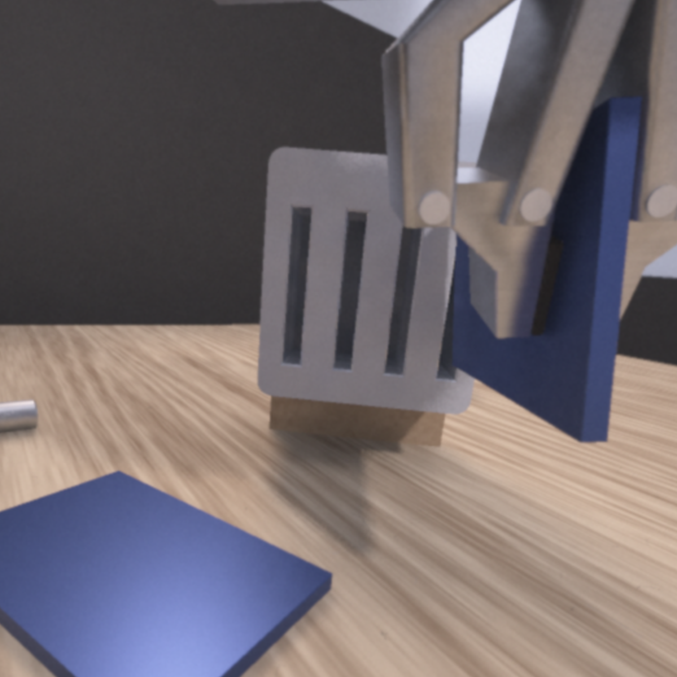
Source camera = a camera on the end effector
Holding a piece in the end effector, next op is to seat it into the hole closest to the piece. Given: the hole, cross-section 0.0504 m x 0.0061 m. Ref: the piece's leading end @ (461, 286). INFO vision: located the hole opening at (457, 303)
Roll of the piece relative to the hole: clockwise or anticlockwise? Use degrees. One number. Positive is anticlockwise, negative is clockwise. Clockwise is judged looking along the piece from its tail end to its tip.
7
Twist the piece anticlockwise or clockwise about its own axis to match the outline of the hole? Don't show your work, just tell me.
Clockwise
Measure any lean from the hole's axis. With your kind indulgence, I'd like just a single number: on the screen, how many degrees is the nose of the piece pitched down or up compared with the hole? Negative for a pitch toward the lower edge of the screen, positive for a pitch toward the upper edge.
-3°
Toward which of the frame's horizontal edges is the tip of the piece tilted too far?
Toward the bottom edge
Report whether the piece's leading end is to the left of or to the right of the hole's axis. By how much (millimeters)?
0.8 mm left
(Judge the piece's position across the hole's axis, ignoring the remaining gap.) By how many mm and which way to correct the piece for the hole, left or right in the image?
0.8 mm right
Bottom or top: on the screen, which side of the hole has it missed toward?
top
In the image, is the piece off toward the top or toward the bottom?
Top
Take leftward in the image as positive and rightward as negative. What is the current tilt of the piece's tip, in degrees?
3°
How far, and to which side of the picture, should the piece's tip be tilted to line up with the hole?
3° to the right
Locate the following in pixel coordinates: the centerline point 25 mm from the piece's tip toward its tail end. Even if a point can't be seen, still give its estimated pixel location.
(488, 285)
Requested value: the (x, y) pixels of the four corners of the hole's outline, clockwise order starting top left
(460, 220), (480, 222), (454, 380), (436, 378)
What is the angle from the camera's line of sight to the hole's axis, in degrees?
13
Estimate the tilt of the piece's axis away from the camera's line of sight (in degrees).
15
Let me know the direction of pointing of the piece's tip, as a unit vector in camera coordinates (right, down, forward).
[0.01, -0.21, 0.98]
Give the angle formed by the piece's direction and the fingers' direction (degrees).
71
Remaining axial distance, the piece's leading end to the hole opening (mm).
Unclear from nearly end-on: roughly 0 to 14 mm. A look from the side would help.
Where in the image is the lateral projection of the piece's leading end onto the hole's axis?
(462, 305)
